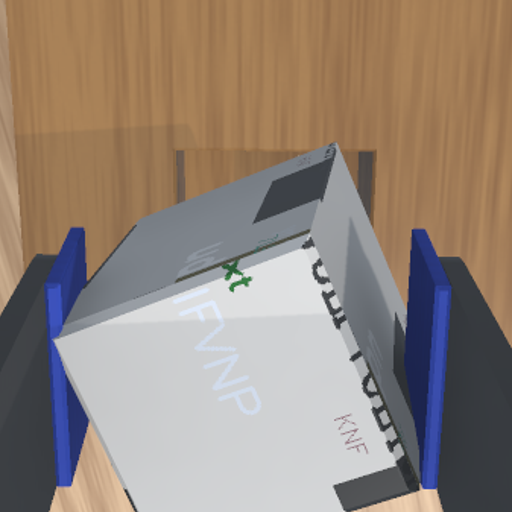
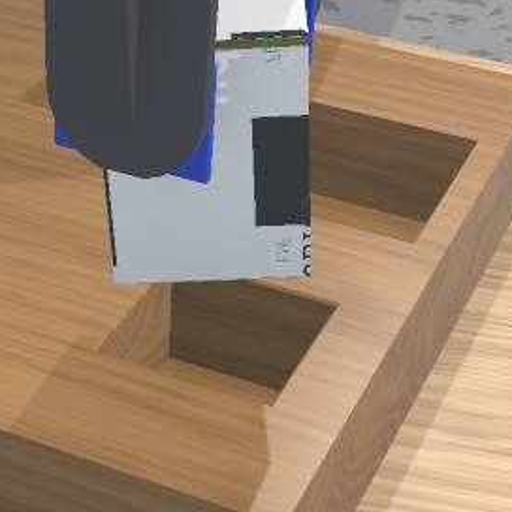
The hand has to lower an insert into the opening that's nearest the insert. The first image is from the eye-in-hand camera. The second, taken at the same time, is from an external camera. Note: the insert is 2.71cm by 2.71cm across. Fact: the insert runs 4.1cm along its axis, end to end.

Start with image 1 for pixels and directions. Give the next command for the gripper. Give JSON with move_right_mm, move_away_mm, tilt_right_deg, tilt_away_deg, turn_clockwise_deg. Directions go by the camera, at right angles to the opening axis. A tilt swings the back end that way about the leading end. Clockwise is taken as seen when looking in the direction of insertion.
{"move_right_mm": -0.5, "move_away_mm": 2.2, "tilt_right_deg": 8, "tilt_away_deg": 3, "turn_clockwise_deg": 24}
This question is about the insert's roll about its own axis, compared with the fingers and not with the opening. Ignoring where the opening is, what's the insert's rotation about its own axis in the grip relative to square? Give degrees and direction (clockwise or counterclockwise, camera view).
24° counterclockwise
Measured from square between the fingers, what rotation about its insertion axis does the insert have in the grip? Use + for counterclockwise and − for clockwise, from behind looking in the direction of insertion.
24°
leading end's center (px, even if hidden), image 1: [278, 274]
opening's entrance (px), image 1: [273, 244]
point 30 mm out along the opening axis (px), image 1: [278, 331]
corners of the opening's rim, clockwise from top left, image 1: [176, 151], [373, 152], [365, 332], [179, 331]
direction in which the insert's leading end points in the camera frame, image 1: [0.14, -0.29, 0.95]
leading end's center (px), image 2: [211, 223]
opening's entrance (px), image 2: [218, 326]
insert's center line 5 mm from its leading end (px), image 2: [210, 196]
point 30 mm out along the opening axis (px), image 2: [229, 153]
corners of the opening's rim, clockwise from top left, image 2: [173, 257], [336, 304], [270, 404], [95, 349]
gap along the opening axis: 17.4 mm
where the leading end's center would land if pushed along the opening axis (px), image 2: [205, 321]
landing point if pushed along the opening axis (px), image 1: [275, 230]
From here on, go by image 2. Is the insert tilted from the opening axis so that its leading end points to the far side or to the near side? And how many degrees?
far side, 6 deg
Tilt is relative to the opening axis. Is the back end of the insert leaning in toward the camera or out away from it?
toward
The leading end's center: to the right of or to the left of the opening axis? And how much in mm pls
left, 1.9 mm
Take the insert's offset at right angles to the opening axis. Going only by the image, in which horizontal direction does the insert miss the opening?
Leftward
